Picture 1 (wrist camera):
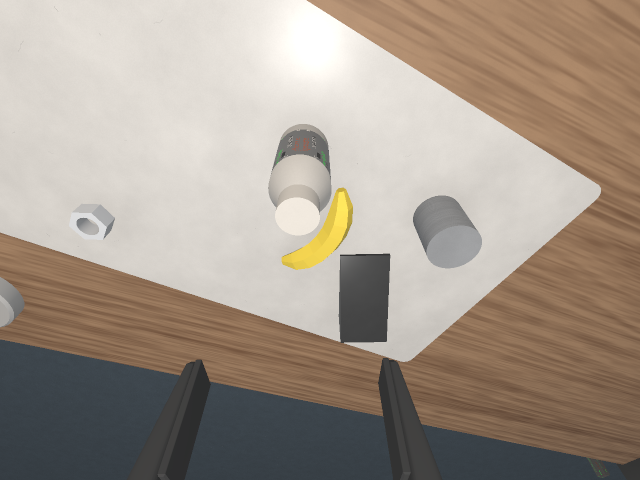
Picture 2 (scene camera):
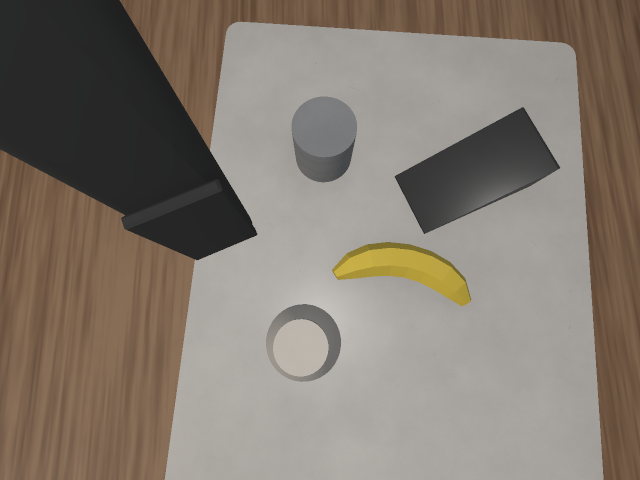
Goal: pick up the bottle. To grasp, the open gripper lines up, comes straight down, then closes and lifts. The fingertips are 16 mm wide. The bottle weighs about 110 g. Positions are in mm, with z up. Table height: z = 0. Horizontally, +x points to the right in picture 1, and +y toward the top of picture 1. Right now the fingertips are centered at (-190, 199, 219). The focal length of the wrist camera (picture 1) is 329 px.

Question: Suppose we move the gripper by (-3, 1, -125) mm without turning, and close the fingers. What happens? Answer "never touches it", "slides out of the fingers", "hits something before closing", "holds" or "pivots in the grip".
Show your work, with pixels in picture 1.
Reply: Open fingertips: (253, 200) and (347, 200)
Their height above the table: 94 mm
Way in: clear.
The fingers overlap it by 21 mm from their tips.
Width at the pads: 29 mm
Once gripped, the pads press on it about 15° from head-on.
Weight: about 110 g
Center of mass: (301, 172), 0 mm horizontally from the middle of where it's gripped
The pads can hold that.
Answer: holds

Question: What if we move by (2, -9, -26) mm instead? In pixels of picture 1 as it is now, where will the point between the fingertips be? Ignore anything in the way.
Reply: (302, 329)

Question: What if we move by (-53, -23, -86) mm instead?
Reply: (217, 266)
